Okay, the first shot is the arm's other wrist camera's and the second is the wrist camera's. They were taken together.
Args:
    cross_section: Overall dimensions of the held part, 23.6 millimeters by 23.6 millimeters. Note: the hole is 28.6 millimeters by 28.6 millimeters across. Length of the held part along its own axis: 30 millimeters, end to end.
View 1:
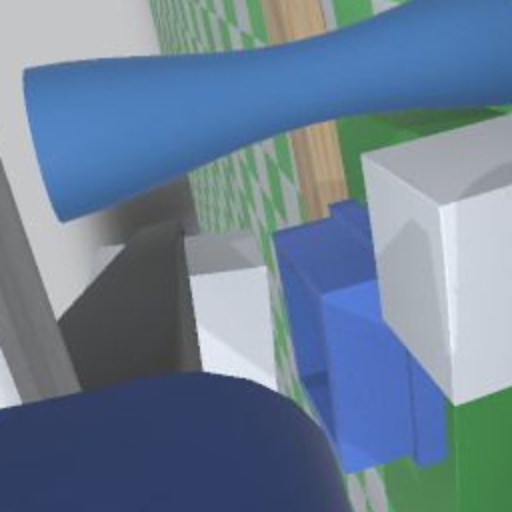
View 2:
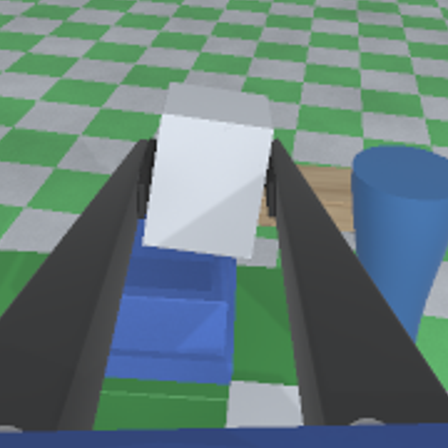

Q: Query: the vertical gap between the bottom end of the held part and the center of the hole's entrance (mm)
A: 6.4
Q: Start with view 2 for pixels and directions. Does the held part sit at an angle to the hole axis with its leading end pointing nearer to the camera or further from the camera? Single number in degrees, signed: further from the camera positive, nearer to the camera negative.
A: -5
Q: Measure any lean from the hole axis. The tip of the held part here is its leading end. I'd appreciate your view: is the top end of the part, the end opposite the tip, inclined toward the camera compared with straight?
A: No
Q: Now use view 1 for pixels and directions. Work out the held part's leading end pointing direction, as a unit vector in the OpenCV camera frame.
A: [0.98, -0.13, -0.12]
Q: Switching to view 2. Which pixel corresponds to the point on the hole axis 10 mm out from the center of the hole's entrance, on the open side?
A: (154, 210)
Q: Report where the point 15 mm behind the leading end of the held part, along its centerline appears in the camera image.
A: (208, 166)
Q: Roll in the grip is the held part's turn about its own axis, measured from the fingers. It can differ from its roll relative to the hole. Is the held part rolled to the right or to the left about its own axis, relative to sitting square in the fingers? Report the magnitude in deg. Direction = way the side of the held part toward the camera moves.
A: 0 deg
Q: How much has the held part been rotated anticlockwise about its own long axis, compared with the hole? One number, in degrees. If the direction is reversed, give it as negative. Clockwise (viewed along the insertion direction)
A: 2
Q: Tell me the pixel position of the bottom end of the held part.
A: (198, 227)
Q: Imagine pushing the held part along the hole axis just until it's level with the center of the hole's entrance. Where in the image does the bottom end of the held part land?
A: (197, 251)
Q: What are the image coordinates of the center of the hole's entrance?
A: (153, 249)
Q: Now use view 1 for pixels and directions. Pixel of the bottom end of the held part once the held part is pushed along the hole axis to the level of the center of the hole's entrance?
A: (299, 298)
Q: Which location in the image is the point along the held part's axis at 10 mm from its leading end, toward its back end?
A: (210, 314)
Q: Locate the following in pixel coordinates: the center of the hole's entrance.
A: (307, 347)
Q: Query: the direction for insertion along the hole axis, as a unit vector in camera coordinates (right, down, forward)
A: [0.97, -0.24, -0.04]
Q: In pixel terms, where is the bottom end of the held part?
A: (265, 307)
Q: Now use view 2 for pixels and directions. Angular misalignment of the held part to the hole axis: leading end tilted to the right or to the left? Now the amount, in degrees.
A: 6 deg left
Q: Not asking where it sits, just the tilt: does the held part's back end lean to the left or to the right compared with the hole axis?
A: Right
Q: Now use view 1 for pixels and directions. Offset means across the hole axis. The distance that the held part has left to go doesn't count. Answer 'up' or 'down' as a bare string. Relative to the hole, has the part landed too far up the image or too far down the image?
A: up
